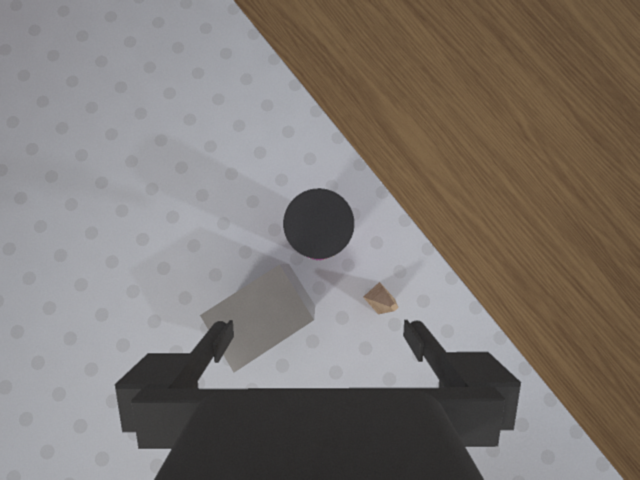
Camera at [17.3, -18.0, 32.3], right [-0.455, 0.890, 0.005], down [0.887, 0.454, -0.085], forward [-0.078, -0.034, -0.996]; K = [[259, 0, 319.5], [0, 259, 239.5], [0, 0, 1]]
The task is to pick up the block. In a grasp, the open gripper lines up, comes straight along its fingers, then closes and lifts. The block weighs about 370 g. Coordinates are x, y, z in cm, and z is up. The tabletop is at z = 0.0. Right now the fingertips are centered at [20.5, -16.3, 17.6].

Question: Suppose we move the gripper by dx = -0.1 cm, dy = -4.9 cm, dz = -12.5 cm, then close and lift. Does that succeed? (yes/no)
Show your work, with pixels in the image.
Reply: Open fingertips: [231, 274] and [322, 274]
Their height above the table: 5.2 cm
Way in: clear.
The fingers overlap it by 3.0 cm from their tips.
They meet a corner or a slope.
That's too steep for friction to hold.
Answer: no

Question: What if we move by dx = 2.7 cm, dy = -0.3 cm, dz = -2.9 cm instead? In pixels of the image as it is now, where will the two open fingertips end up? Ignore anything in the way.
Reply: [224, 352] and [367, 351]

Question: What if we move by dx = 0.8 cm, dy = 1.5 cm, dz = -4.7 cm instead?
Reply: [267, 331] and [395, 331]

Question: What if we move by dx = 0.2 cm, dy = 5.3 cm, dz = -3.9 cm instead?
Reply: [317, 351] and [452, 351]

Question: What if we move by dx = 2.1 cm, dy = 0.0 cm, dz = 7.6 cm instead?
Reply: [98, 477] and [464, 475]

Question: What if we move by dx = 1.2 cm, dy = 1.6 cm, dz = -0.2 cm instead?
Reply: [250, 360] and [418, 359]

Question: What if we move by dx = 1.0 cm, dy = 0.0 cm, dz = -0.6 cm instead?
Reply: [228, 341] and [392, 341]

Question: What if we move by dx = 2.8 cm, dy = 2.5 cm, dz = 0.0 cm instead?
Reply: [248, 396] and [421, 395]

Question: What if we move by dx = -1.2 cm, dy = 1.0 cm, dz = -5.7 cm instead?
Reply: [276, 302] and [397, 301]
